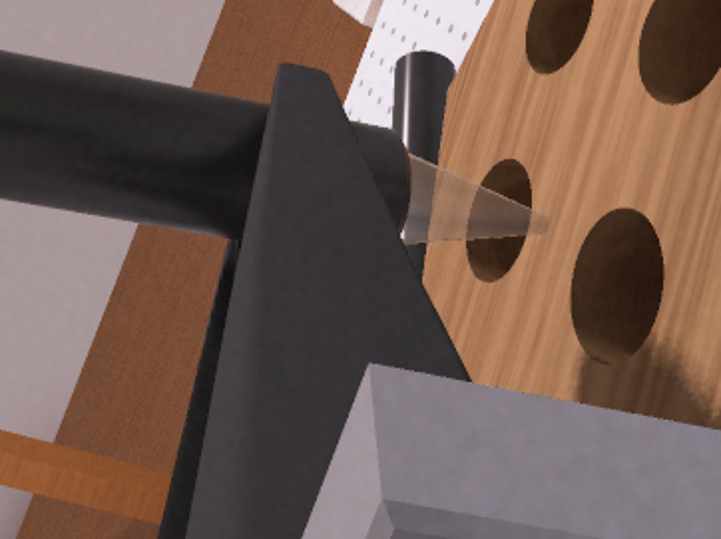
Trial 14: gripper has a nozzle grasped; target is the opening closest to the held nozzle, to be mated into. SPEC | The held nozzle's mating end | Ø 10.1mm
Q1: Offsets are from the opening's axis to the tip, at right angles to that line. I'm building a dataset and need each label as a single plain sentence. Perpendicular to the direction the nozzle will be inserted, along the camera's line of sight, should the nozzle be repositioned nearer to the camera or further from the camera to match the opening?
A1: It should be repositioned nearer to the camera.

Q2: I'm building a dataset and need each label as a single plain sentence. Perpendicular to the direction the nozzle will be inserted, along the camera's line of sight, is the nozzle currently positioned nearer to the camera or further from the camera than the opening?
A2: It is positioned further from the camera.

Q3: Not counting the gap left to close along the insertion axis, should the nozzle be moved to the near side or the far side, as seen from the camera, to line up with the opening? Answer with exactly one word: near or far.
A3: near

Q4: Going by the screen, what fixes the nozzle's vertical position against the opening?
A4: Bring it lower

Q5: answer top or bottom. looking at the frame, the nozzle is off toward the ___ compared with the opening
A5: top

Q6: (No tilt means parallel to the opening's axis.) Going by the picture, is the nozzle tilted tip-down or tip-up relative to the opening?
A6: tip-up

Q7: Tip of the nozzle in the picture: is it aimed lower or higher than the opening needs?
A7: higher

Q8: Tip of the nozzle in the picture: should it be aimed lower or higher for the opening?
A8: lower
